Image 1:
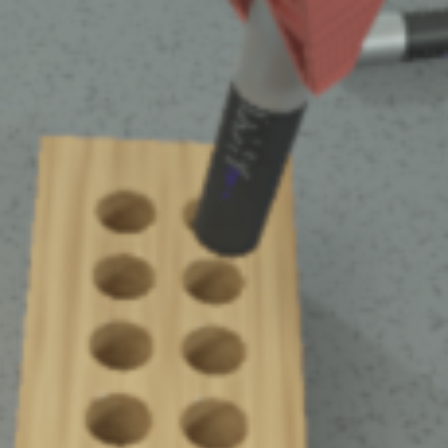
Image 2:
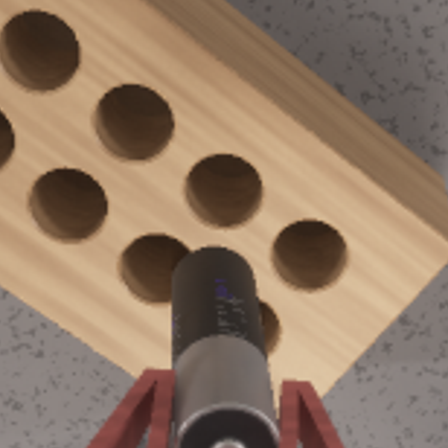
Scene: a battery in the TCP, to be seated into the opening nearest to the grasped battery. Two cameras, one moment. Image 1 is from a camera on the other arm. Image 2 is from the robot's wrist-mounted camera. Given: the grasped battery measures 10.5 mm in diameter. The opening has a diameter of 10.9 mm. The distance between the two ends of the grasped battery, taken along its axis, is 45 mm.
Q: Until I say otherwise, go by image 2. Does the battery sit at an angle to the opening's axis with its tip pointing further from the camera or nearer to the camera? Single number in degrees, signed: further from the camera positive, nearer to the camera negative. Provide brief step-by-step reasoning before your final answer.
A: If it were straight, the battery would be seen about 25° from end-on
It's seen about 22° from end-on
Its tail end leans 25 - 22 = 3° nearer to the camera, so its tip points further from the camera
So: 3

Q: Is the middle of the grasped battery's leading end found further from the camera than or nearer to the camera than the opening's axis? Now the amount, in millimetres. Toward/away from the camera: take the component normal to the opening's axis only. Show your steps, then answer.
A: Image 2: tip at (213,284), opening at (224,191)
Image 1: tip at (226,232), opening at (214,348)
Let g be the gap along the axis, d the offset away from image 2's camera, and s the offset to the right in image 2
s ≈ 0.2 mm
In image 2 it looks 11.5 mm out along the axis: 0.36 g + 0.93 d = 11.5
In image 1 it looks 16.9 mm out along the axis: 0.66 g - 0.47 d - 0.58 s = 16.9
Solving: g = 27.1 mm, d = 1.9 mm
So: 1.9 mm further

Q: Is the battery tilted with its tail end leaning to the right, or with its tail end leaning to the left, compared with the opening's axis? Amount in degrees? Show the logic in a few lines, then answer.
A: Tip at (213,284)
30 mm back along its center line: (222,389)
If it were straight, that would be at (198,401)
The difference has a component of 22.5 px to the right
At about 9.48 px/mm, that's 22.5 / 9.48 = 2.4 mm
Its tail end leans asin(2.4 / 30) = 5° that way, so its tip points to the left
So: 5° right

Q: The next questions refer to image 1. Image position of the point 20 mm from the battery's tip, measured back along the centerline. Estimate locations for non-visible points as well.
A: (258,127)

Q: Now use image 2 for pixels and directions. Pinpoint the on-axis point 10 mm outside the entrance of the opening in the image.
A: (220,218)

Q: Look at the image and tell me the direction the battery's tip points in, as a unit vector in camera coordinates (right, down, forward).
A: [-0.14, -0.43, 0.89]

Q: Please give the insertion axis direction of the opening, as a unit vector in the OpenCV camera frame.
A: [-0.05, -0.47, 0.88]

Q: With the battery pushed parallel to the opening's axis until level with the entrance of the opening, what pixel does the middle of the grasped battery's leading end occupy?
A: (223,204)

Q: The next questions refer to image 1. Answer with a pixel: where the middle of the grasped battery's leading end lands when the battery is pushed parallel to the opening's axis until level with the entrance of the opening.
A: (205,353)

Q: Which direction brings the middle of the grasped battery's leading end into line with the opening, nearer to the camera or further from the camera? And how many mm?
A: 1.4 mm further

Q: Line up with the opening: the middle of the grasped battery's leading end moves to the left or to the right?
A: Right
